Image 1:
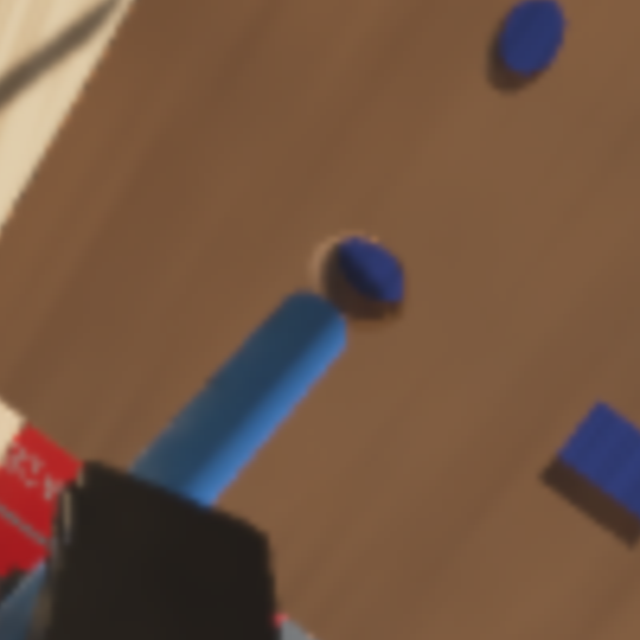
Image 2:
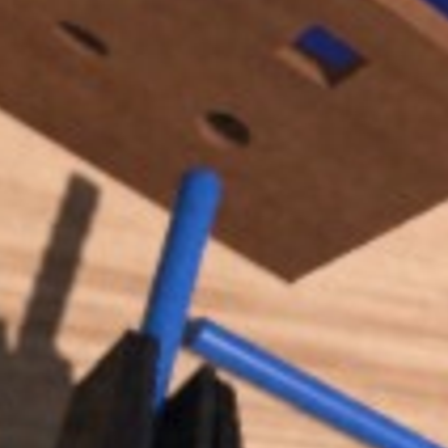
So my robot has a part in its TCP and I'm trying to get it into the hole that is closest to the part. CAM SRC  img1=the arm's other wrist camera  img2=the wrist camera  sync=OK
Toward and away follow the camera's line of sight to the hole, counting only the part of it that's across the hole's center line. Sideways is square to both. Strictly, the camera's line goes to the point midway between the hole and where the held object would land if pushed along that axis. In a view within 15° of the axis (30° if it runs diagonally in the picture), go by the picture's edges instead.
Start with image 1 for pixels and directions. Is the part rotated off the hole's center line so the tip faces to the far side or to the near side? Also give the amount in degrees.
near side, 3.9°

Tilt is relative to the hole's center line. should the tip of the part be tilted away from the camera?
yes

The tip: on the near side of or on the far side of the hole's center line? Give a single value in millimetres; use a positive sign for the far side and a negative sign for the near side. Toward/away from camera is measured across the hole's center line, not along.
-0.4

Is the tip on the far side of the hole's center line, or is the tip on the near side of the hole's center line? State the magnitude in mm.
near side, 0.4 mm
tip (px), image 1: (312, 324)
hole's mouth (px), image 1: (358, 283)
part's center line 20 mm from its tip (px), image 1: (189, 464)
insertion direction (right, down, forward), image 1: [0.33, -0.39, 0.86]
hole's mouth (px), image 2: (223, 130)
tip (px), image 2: (202, 179)
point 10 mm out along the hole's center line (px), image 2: (203, 186)
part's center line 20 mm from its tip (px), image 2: (167, 305)
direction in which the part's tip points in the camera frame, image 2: [0.18, -0.84, 0.52]
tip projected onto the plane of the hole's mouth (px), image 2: (219, 130)
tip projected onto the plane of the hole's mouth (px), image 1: (356, 275)

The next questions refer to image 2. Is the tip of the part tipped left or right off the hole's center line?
left

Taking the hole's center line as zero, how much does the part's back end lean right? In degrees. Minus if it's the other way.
3.7
